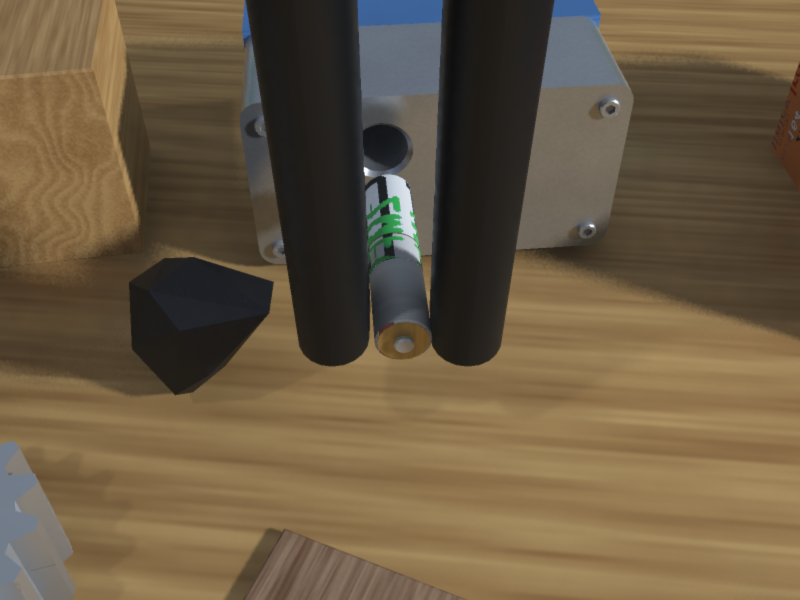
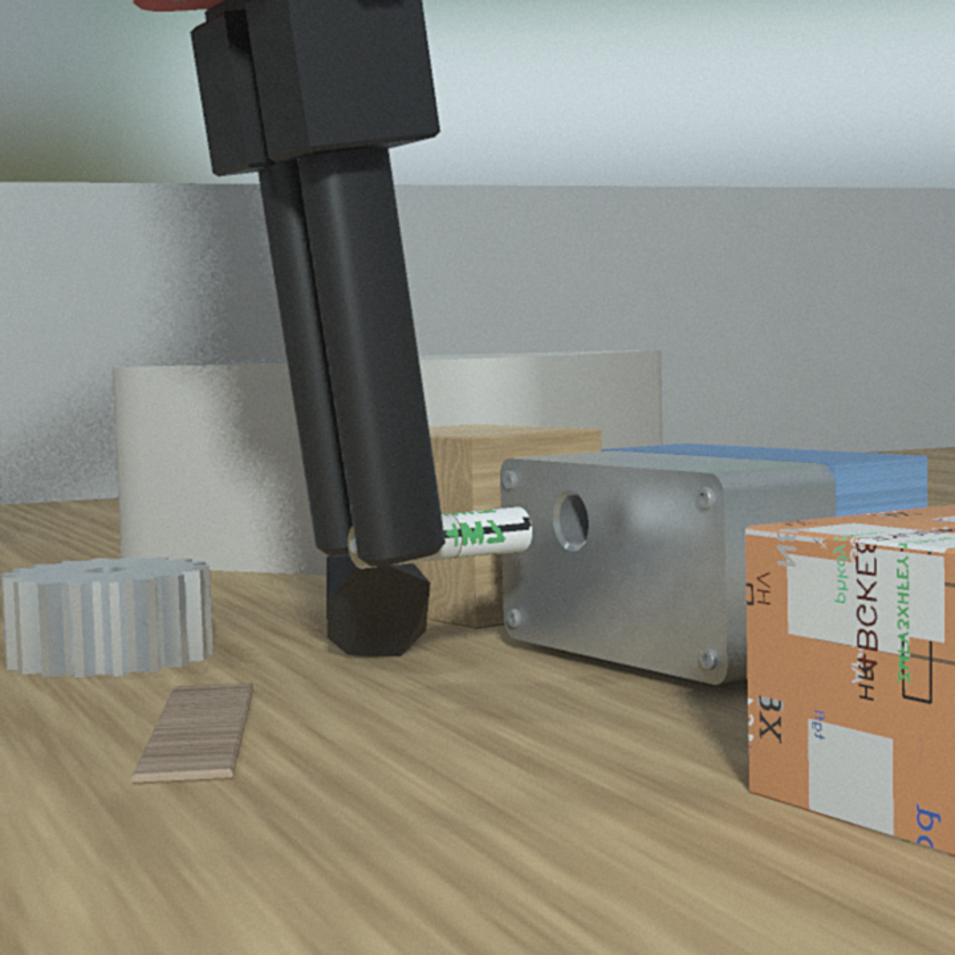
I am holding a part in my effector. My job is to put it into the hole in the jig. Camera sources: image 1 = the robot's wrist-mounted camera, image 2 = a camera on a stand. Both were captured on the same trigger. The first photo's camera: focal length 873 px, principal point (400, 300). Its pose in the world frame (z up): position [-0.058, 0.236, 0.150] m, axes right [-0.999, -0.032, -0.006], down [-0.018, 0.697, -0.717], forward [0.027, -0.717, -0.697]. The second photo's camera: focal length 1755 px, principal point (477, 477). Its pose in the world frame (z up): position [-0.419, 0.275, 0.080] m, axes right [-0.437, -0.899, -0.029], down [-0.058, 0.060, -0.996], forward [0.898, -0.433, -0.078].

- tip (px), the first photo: (386, 193)
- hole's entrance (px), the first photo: (380, 151)
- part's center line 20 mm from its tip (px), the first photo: (393, 254)
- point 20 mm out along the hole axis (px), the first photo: (387, 205)
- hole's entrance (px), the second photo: (570, 520)
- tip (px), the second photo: (520, 529)
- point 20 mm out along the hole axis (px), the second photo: (501, 527)
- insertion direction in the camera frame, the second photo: [0.84, -0.07, 0.54]
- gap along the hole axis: 14.7 mm
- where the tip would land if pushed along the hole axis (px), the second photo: (571, 524)
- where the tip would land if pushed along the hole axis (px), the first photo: (381, 154)
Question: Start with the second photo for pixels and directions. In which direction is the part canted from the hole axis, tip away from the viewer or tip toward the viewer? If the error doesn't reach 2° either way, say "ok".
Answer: ok
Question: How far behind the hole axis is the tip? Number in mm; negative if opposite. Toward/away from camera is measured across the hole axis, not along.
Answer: -0.1
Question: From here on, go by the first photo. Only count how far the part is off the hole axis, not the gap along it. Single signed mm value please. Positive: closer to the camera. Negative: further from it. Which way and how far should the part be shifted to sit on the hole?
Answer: 0.8
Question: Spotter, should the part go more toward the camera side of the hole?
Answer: Yes
